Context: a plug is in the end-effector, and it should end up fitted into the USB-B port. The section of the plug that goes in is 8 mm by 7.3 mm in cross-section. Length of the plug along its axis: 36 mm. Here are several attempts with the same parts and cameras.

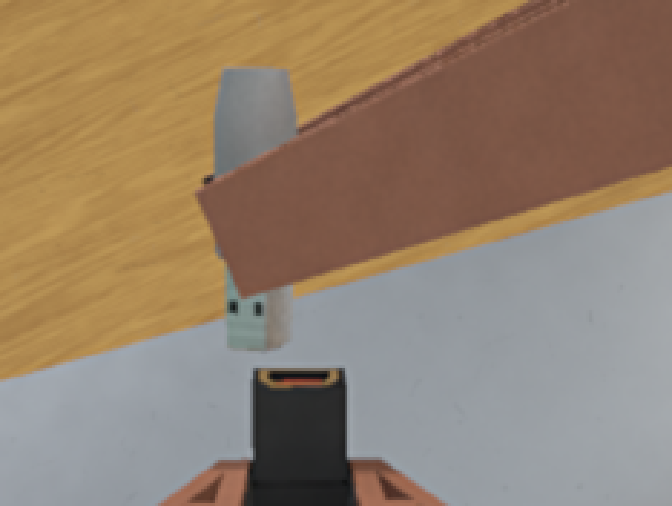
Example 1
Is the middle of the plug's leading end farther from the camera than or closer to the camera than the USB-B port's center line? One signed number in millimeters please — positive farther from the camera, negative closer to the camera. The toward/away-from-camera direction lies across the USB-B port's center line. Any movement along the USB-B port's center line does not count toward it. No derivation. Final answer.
-0.9
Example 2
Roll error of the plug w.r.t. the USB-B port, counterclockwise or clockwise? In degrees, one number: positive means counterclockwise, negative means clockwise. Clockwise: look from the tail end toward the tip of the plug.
-19
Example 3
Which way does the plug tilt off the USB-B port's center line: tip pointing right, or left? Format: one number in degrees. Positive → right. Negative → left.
-1
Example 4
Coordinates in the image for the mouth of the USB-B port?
(298, 377)
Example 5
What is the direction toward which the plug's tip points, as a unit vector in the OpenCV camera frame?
[-0.01, 0.94, 0.33]

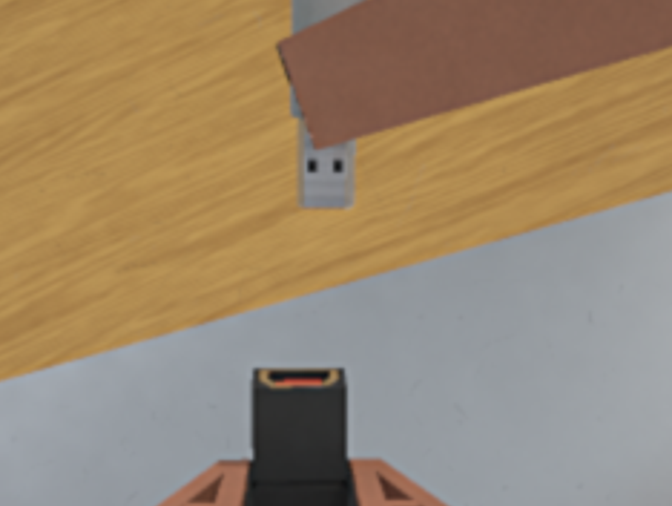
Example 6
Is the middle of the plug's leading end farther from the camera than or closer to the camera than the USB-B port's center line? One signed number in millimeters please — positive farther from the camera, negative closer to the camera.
+10.3
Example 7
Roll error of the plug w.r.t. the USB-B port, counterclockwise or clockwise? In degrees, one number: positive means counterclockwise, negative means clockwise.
-3
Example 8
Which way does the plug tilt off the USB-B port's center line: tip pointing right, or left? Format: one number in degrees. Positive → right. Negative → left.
-1
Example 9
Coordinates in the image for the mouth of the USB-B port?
(298, 377)
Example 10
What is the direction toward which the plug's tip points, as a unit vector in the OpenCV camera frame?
[-0.01, 0.95, 0.30]

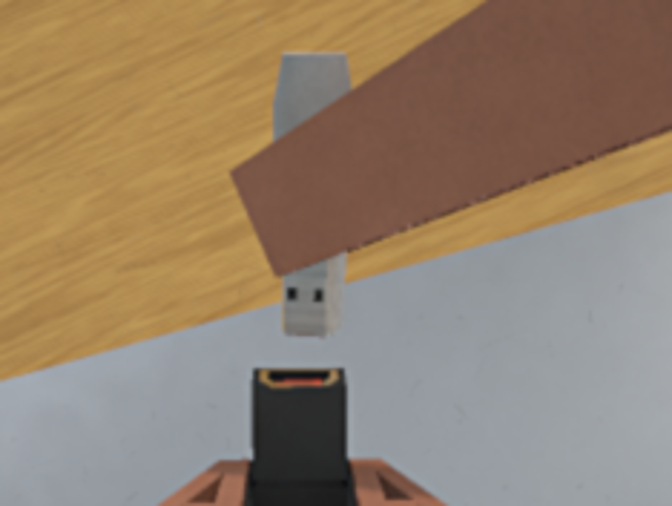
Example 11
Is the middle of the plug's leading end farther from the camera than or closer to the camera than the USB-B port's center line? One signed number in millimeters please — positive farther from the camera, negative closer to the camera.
0.0
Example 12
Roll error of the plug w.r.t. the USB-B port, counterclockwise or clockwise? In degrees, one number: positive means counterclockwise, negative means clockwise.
-12
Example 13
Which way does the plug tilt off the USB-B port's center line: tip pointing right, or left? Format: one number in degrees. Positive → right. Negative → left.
-1
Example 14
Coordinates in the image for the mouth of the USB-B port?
(298, 377)
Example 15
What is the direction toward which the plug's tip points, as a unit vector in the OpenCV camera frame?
[-0.01, 0.93, 0.36]

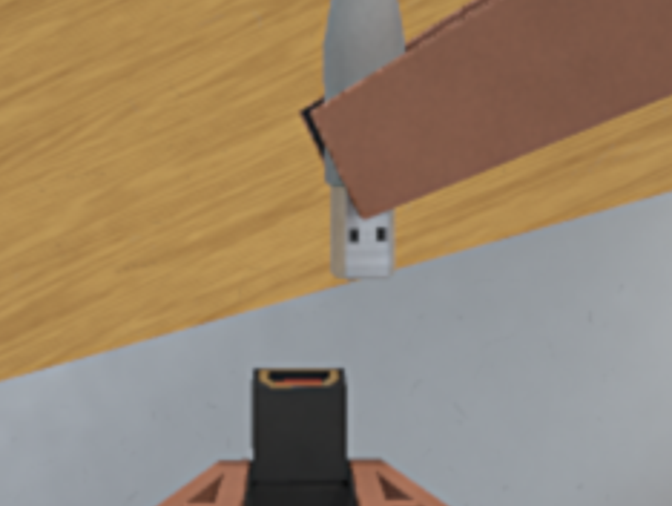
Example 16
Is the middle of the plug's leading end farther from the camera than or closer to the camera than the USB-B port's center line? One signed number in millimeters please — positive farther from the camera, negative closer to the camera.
-1.6
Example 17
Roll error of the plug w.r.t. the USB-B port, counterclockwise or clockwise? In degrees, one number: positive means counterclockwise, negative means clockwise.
+5
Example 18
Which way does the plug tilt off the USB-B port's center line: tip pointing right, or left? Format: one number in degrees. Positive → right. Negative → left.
0
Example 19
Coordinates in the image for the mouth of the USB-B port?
(298, 377)
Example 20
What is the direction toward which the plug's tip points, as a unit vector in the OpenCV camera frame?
[0.01, 0.97, 0.26]

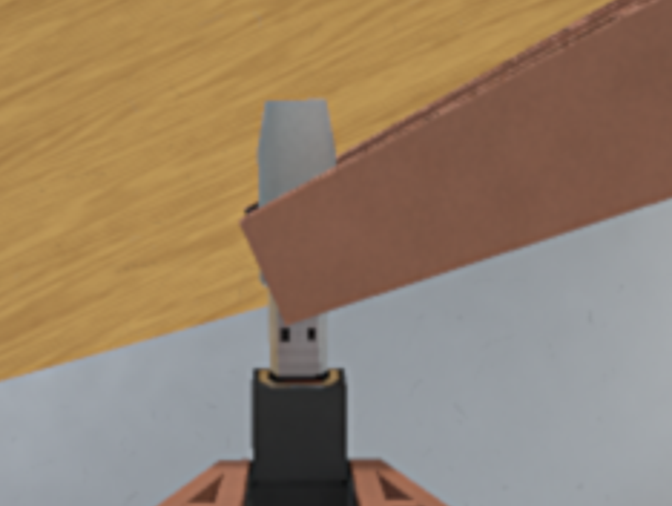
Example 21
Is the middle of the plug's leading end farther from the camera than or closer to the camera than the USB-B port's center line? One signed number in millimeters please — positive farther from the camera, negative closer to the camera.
0.0
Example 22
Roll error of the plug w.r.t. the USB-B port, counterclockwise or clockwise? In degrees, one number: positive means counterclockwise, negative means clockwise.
0
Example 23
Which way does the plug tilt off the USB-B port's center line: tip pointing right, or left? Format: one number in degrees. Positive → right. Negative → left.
0
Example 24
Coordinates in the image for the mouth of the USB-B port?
(298, 377)
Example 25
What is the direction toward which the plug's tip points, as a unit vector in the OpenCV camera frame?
[0.01, 0.95, 0.30]

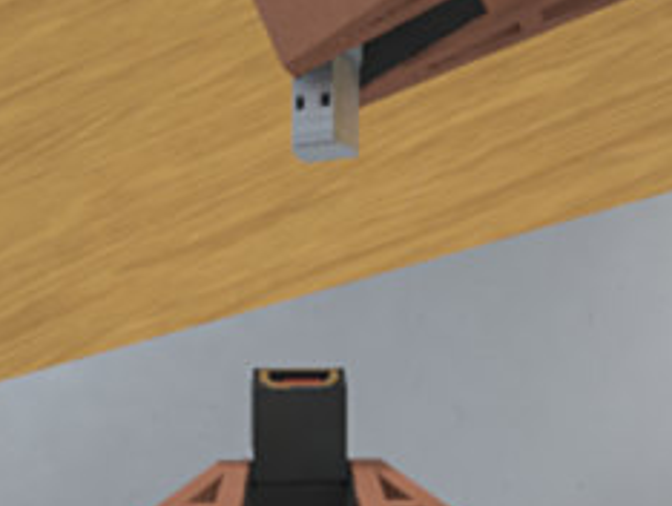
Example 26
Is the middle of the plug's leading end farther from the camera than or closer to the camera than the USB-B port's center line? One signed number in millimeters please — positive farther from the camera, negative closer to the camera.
+2.6
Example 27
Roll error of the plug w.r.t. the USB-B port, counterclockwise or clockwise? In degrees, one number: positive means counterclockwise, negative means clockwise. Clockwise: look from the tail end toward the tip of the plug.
-20
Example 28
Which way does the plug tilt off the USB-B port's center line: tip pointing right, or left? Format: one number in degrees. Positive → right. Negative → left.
0
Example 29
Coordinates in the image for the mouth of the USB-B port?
(298, 377)
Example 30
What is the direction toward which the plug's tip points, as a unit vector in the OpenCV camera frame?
[0.00, 1.00, -0.04]

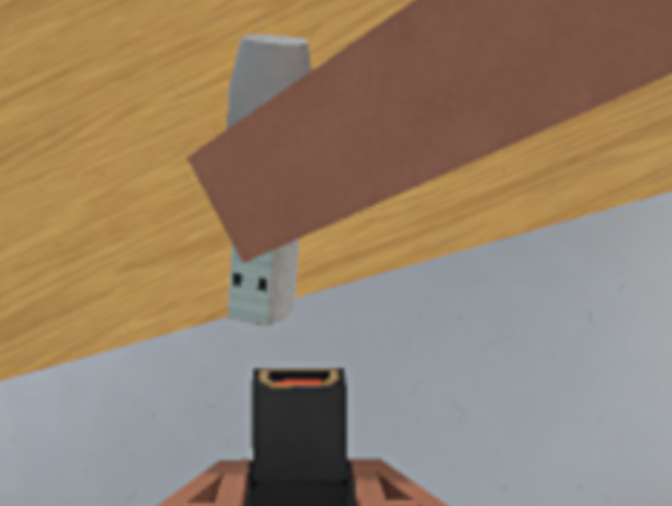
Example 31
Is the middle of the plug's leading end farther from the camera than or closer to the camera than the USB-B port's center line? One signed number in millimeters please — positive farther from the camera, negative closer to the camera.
0.0
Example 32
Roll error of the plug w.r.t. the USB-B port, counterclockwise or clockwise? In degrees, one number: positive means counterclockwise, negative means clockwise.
-19
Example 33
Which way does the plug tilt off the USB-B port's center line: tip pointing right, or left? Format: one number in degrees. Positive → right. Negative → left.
-5
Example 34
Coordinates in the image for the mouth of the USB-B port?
(298, 377)
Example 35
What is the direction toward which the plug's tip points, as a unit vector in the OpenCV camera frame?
[-0.07, 0.89, 0.44]
